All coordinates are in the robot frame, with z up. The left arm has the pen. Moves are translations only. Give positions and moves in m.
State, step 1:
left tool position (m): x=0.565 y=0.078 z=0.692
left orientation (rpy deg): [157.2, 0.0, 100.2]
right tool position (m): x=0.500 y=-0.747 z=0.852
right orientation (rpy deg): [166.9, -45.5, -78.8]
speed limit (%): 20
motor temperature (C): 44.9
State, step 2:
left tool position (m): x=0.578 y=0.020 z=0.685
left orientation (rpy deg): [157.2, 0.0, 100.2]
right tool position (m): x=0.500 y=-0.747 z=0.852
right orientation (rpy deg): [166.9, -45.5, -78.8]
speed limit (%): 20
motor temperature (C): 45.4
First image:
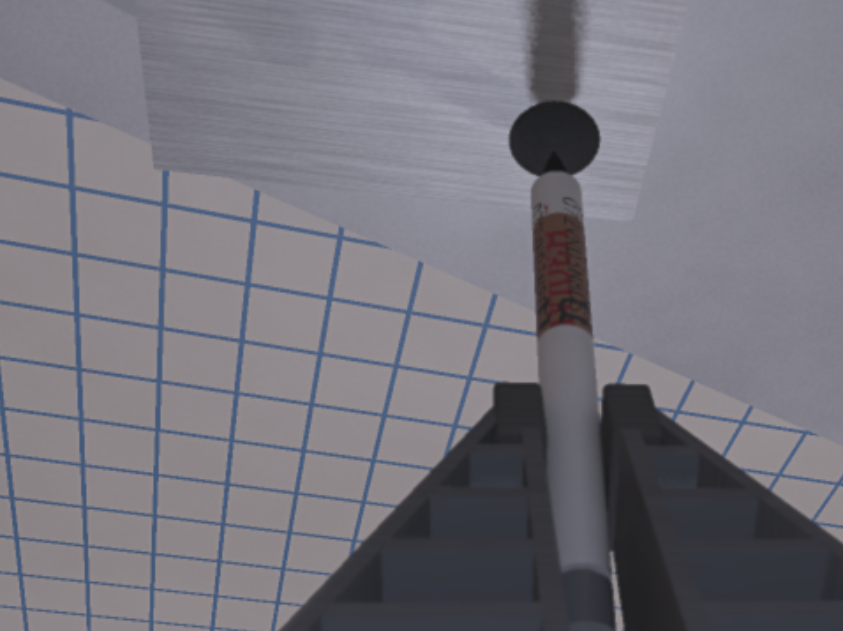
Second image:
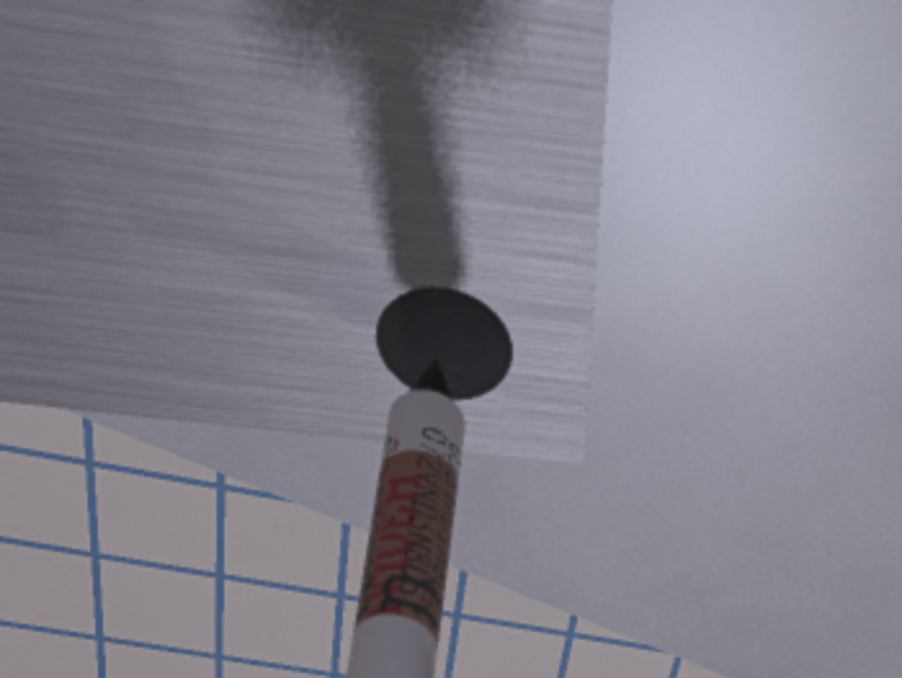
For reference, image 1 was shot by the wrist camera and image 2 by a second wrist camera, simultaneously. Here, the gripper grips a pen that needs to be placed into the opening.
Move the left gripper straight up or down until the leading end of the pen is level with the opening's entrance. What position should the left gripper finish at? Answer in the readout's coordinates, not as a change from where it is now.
x=0.578 y=0.020 z=0.680

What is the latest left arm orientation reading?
[157.2, 0.0, 100.2]

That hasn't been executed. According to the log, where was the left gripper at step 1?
x=0.565 y=0.078 z=0.692
